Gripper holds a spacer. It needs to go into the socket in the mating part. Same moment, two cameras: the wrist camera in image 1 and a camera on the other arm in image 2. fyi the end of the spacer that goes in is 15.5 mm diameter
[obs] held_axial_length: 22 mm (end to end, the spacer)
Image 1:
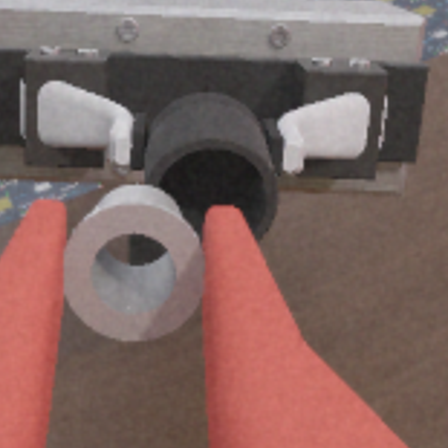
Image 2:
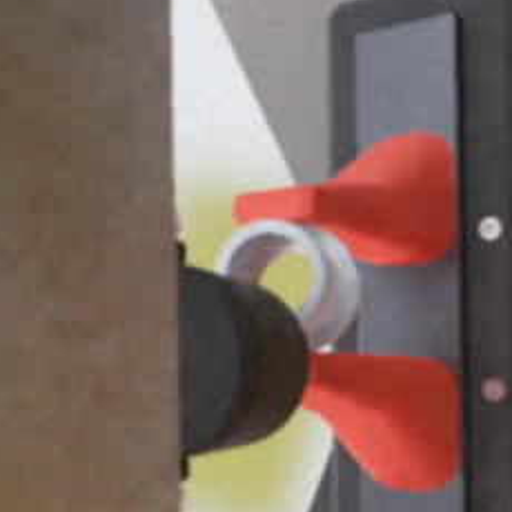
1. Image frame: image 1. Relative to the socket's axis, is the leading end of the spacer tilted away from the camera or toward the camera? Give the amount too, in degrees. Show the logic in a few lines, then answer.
If it were straight, the spacer would be seen about 25° from end-on
It's seen about 17° from end-on
Its back end leans 25 - 17 = 8° toward the camera, so its leading end points away from the camera
Answer: Away, 8°
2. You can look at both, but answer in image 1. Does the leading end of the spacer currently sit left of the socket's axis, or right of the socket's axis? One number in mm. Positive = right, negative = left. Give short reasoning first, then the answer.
Leading end at [137, 230], socket at [211, 201]
Gap along the axis ≈ 4.4 mm
Pushed straight in, it lands at [137, 219]
Its miss has a component of 74.4 px left
Scale that way ≈ 6.02 px/mm
Offset = 74.4 / 6.02 = 12.4 mm
Answer: -12.4
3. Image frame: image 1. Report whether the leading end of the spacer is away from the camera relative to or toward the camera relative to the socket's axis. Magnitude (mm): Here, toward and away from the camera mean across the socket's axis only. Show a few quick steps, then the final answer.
Leading end at [137, 230], socket at [211, 201]
Gap along the axis ≈ 4.4 mm
Pushed straight in, it lands at [137, 219]
Its miss has a component of 14.6 px away from the camera
Scale that way ≈ 5.54 px/mm
Offset = 14.6 / 5.54 = 2.6 mm
Answer: Away, 2.6 mm
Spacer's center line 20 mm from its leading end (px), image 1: [133, 269]
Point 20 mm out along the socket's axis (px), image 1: [217, 254]
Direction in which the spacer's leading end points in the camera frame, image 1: [0.03, -0.36, 0.93]
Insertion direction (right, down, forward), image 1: [0.02, -0.49, 0.87]
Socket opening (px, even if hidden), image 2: [231, 363]
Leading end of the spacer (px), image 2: [268, 276]
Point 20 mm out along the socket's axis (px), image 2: [280, 365]
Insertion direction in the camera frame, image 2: [-0.34, -0.02, -0.94]
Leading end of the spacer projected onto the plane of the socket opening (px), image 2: [256, 272]
